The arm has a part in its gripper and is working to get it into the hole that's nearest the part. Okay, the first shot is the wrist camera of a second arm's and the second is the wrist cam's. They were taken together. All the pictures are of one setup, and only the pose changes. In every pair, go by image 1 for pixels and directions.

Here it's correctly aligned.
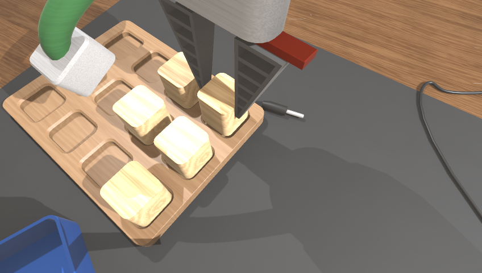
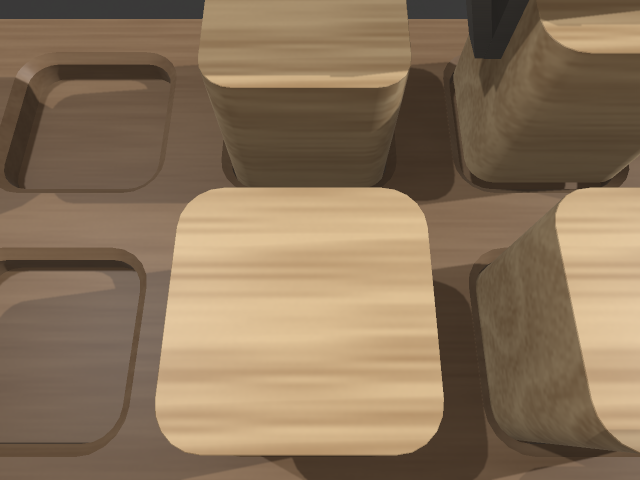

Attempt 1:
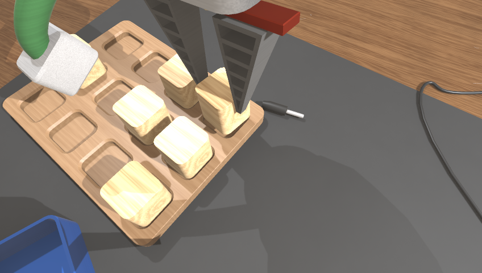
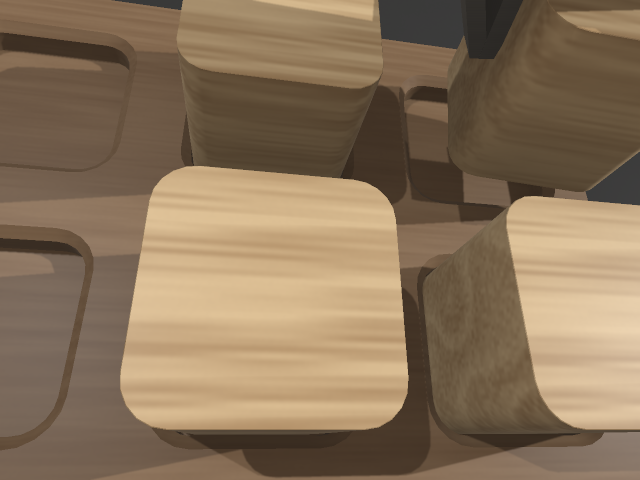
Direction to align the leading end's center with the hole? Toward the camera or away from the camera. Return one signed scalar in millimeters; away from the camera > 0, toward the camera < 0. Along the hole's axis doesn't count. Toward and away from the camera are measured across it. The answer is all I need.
+5
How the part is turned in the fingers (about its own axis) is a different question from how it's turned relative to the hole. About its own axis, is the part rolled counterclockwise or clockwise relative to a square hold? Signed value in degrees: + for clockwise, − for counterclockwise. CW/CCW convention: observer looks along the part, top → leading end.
+6
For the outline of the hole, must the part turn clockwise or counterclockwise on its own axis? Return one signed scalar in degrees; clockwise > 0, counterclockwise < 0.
-6
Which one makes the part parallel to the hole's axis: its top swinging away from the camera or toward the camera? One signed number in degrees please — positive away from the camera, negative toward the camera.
-3
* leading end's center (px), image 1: (226, 114)
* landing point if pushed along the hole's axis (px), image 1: (227, 120)
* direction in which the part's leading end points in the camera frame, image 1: [0.05, 0.50, 0.87]
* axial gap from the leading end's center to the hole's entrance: 11 mm
